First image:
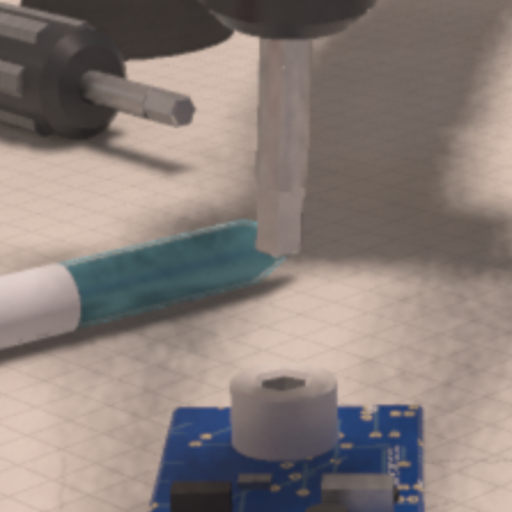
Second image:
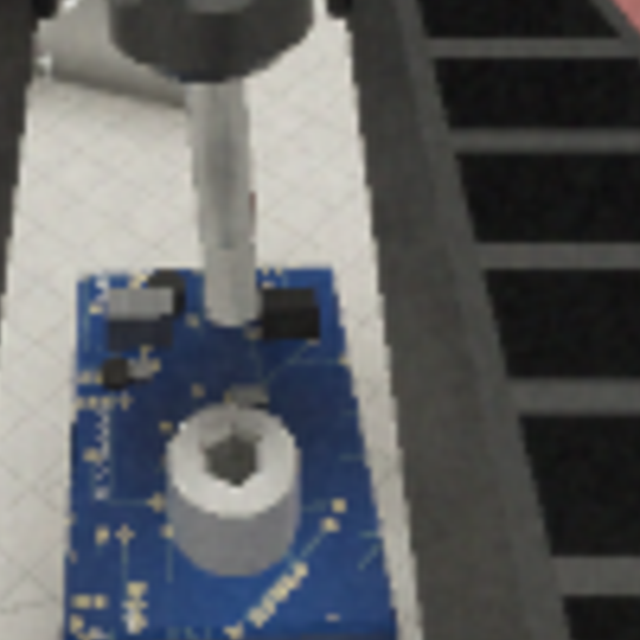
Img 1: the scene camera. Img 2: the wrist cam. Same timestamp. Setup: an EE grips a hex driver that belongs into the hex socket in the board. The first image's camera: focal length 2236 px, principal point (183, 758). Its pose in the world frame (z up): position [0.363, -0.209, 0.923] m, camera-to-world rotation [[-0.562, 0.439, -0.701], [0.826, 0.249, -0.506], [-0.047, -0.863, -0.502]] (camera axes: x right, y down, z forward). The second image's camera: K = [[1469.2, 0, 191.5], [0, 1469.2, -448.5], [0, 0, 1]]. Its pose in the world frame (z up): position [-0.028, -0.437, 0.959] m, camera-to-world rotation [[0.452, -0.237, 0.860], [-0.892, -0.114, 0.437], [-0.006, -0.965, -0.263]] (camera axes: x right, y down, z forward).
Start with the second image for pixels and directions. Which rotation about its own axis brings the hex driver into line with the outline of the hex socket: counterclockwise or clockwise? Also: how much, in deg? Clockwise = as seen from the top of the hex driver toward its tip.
Can't tell exactly from this view: probably between 6° clockwise and 24° counterclockwise. I'd look again from closer, or from another side.
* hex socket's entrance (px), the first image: (283, 379)

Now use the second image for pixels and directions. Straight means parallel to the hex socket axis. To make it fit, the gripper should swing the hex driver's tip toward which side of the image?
Left

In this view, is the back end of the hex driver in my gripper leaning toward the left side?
Yes

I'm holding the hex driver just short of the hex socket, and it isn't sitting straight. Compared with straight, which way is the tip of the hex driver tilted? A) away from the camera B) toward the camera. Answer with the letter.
B

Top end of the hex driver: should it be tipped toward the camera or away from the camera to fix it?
toward

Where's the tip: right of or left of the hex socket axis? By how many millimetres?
0 mm
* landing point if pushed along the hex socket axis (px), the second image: (233, 447)
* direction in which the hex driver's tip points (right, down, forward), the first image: [0.00, 0.78, 0.62]
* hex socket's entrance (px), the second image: (233, 455)
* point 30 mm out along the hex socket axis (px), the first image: (278, 176)
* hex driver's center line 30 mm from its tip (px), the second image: (215, 72)
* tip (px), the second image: (233, 311)
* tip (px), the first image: (279, 247)
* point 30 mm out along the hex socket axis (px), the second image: (233, 247)
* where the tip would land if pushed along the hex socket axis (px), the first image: (282, 382)
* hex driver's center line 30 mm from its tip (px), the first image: (285, 39)

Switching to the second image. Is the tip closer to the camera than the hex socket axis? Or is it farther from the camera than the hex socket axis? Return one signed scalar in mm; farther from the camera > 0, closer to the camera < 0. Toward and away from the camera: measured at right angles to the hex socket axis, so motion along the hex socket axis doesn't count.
1

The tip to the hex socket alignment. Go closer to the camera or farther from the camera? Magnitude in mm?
closer, 1 mm

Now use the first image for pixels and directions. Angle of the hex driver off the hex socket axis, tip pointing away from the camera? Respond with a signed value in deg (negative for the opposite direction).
8

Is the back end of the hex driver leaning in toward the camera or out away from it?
toward
